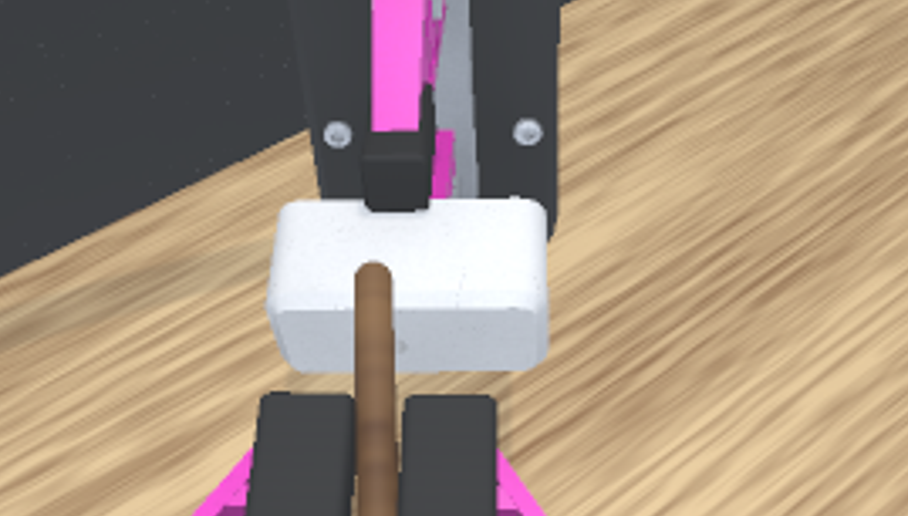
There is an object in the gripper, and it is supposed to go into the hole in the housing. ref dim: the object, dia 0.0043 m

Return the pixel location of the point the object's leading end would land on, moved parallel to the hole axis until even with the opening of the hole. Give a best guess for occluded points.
[375, 230]
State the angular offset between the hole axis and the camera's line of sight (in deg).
60 degrees
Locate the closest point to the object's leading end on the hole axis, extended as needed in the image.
[387, 377]
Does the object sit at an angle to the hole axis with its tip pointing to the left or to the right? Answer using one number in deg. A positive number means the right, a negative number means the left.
-5
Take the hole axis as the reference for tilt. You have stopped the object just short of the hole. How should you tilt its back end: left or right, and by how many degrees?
Left, 5°
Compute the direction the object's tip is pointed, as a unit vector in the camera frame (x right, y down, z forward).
[-0.08, -0.84, 0.53]
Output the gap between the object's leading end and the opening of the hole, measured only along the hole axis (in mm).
4.5 mm
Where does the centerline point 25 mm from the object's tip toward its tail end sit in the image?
[377, 483]
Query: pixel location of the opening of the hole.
[389, 346]
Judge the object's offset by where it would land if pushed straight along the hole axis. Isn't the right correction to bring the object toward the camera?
No
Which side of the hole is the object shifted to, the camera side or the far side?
The camera side, 25.6 mm.
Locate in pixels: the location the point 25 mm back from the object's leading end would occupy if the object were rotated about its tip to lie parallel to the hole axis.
[354, 473]
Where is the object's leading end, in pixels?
[372, 263]
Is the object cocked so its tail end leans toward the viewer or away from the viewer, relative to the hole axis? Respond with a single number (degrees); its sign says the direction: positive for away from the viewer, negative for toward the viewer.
6
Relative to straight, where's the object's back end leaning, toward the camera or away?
It's leaning away from the camera.
